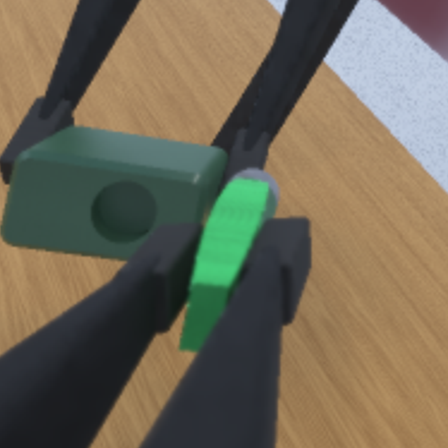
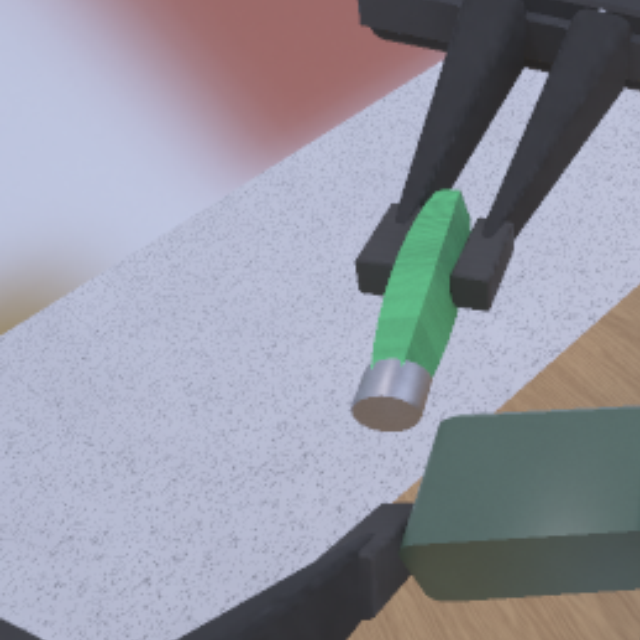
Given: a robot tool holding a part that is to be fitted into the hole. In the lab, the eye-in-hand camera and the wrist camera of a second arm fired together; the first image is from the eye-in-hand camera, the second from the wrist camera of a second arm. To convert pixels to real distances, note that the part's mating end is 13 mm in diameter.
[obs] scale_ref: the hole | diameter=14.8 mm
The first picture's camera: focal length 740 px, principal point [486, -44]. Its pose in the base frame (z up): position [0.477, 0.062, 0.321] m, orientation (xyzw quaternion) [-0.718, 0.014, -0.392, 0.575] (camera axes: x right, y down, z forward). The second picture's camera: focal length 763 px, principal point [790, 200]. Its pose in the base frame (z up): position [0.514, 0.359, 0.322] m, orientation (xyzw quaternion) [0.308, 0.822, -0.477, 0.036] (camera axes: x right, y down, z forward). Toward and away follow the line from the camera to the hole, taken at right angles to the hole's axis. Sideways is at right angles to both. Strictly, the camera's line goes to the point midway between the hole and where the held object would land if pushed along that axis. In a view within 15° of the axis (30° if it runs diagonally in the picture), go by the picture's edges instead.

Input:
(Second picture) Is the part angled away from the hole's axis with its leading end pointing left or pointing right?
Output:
right
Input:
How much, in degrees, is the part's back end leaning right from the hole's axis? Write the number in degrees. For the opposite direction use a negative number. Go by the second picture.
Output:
-2.3
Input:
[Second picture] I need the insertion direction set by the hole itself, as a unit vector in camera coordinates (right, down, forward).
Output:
[0.07, 0.65, -0.76]
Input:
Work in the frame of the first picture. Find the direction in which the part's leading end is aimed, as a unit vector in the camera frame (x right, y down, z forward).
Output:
[-0.19, 0.00, 0.98]
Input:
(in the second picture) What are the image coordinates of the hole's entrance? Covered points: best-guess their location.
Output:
[539, 437]
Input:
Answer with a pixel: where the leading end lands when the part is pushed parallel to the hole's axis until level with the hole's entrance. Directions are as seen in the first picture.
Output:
[252, 193]
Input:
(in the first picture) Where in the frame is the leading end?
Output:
[252, 195]
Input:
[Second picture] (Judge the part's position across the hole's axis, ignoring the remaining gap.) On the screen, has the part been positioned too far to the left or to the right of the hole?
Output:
It has been positioned too far to the left.
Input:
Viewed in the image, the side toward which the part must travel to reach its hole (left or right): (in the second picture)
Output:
Right
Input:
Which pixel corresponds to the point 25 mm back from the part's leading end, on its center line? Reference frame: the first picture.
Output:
[237, 232]
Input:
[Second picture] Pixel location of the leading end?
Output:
[386, 414]
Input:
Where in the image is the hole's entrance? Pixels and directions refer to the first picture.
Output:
[123, 212]
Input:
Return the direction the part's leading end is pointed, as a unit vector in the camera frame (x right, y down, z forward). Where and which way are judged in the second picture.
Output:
[0.11, 0.66, -0.75]
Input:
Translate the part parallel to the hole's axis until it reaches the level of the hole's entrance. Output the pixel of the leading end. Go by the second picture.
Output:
[384, 420]
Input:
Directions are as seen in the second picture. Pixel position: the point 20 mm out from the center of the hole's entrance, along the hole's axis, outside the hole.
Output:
[555, 358]
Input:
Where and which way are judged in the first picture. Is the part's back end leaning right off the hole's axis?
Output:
yes
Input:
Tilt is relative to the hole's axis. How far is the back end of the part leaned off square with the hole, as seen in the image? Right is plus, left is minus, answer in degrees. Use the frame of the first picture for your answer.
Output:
2.3°
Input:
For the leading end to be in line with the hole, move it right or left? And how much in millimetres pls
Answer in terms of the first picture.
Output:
30 mm left
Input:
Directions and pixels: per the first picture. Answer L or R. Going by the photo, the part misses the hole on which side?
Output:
R
